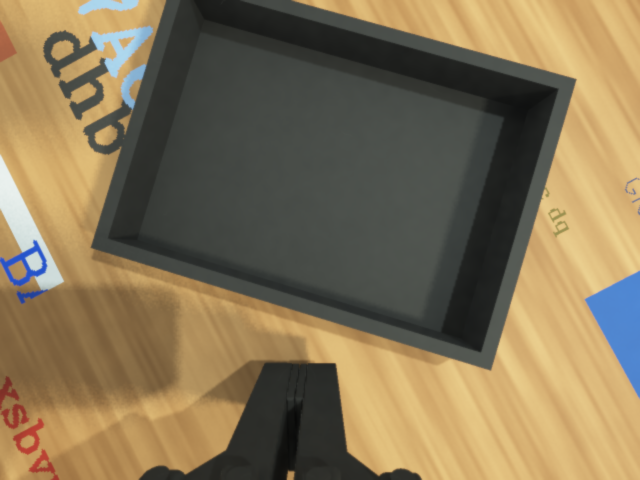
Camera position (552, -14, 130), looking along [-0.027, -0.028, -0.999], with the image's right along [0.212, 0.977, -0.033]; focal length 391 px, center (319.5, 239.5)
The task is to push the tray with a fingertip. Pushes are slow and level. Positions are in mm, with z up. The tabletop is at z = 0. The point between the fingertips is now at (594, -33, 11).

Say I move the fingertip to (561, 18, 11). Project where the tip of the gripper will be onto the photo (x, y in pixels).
(442, 254)

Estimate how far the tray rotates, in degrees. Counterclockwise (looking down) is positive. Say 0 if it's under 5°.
31
